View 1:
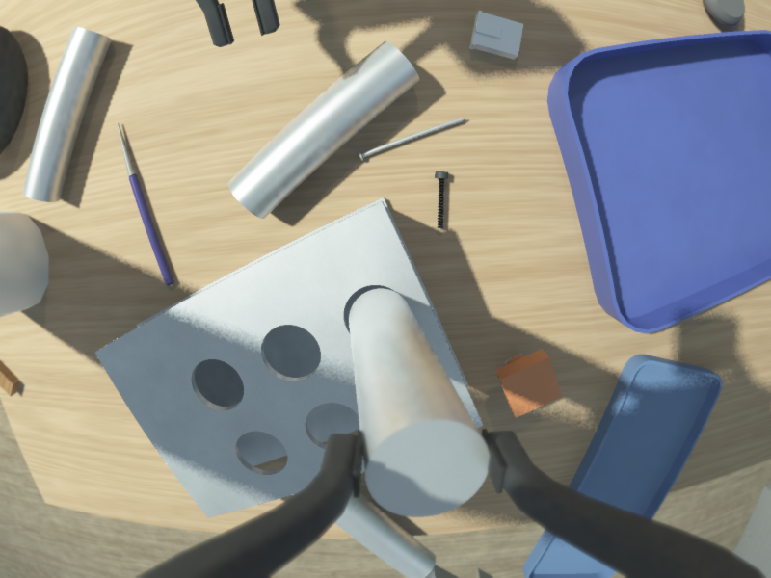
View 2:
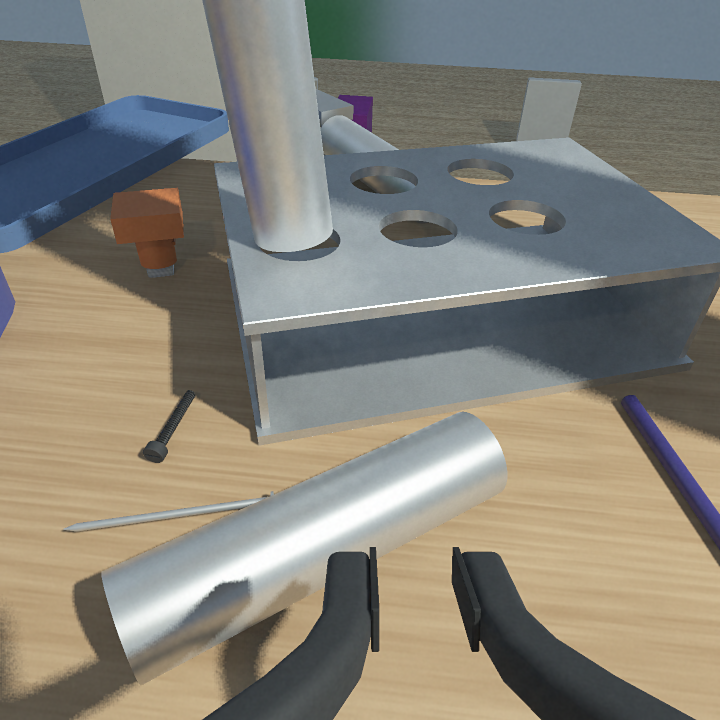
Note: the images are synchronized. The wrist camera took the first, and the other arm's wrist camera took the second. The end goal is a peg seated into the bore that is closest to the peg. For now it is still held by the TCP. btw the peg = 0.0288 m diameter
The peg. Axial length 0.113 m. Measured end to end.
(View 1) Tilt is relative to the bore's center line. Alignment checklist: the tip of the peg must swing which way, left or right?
right

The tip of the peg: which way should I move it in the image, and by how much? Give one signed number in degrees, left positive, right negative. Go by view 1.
-6.6°

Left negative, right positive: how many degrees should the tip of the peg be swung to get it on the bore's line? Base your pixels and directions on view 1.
6.6°

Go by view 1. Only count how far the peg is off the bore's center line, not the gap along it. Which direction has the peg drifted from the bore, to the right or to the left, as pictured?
It has drifted to the right.
